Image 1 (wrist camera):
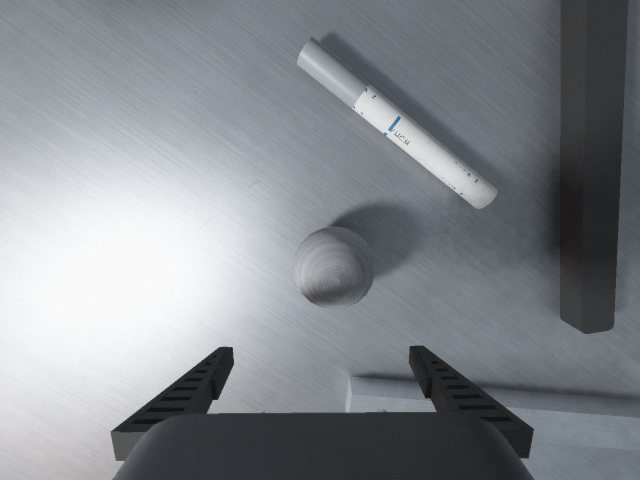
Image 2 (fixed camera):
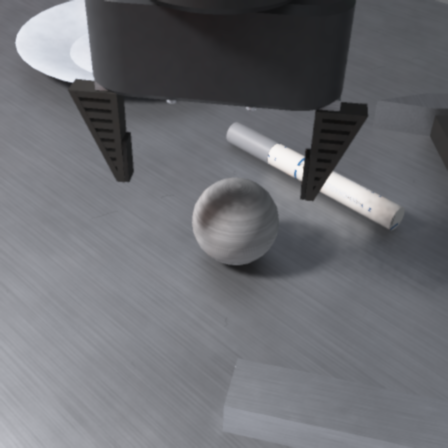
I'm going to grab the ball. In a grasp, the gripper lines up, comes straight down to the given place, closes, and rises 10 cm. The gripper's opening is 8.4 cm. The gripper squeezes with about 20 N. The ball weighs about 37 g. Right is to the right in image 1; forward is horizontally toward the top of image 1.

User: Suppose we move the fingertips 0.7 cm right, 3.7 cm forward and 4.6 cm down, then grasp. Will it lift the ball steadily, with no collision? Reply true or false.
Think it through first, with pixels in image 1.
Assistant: Open fingertips: (263, 255) and (402, 254)
Their height above the table: 2.3 cm
Way in: clear.
The fingers overlap it by 2.6 cm from their tips.
Width at the pads: 4.8 cm
Once gripped, the pads press on it about 10° from head-on.
Weight: about 37 g
Center of mass: (334, 267), 0.7 cm horizontally from the middle of where it's gripped
The pads can hold that.
Answer: true
